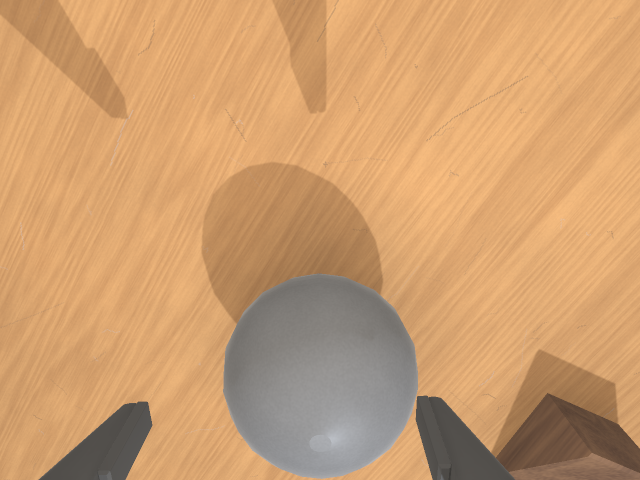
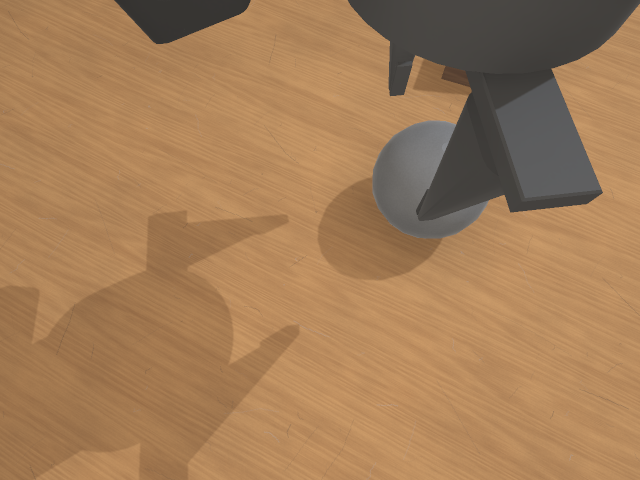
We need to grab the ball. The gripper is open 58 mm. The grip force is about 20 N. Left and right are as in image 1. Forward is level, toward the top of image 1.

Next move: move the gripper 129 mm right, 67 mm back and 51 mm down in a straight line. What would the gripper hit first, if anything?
The ball
